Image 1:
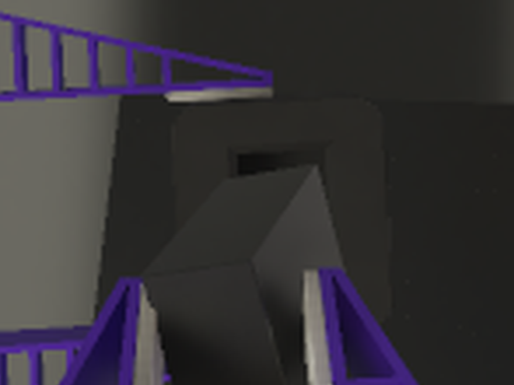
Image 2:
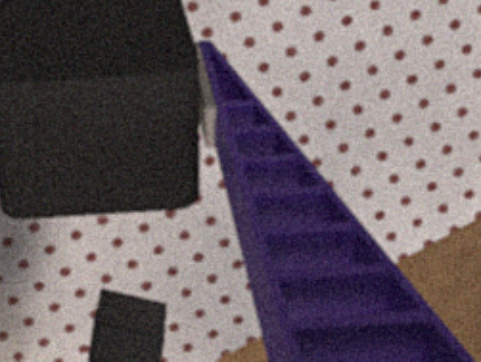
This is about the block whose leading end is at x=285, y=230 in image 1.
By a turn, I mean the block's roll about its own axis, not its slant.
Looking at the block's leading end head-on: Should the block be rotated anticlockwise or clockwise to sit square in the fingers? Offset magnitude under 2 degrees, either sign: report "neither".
Anticlockwise
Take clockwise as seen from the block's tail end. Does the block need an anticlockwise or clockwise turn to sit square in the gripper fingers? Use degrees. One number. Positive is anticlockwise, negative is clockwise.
-12
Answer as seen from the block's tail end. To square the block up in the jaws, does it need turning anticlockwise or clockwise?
Clockwise
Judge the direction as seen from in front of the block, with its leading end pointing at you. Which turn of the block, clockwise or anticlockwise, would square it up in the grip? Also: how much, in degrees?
Anticlockwise, 12 degrees
